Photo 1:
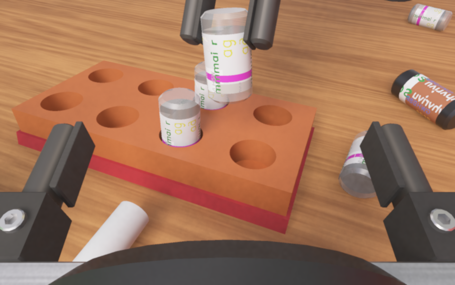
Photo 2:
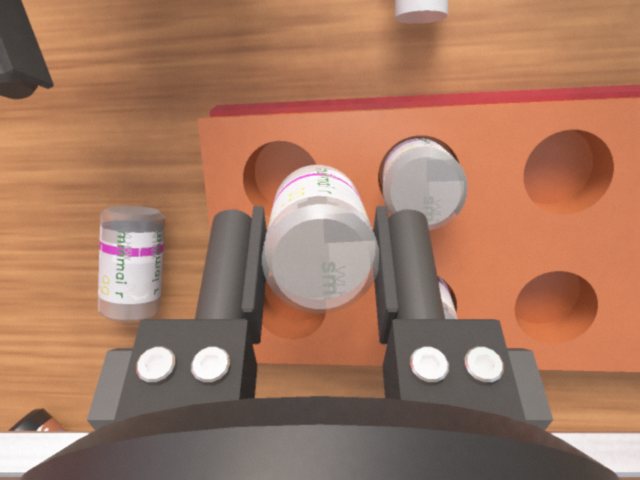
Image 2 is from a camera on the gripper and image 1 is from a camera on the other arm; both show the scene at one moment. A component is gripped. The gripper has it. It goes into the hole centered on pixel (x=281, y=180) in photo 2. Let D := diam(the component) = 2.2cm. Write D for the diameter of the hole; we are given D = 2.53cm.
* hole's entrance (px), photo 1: (252, 153)
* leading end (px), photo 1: (230, 97)
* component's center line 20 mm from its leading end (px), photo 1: (228, 56)
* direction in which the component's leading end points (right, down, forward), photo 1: [0.06, 0.86, 0.50]
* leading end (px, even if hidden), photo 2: (317, 205)
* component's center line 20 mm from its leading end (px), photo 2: (318, 230)
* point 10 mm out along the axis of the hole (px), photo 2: (274, 186)
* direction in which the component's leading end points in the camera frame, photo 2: [-0.02, -0.34, 0.94]
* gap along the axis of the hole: 30 mm
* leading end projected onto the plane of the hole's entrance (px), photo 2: (329, 185)
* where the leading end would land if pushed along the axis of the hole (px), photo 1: (227, 144)
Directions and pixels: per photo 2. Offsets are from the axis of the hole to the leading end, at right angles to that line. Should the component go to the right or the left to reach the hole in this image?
The left
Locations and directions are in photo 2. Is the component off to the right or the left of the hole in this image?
The right
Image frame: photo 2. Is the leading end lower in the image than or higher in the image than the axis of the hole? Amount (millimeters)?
1 mm lower
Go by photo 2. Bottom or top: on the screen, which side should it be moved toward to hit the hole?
top
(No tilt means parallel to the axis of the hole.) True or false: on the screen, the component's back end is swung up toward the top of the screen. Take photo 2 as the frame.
False
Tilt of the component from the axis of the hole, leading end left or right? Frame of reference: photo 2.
left
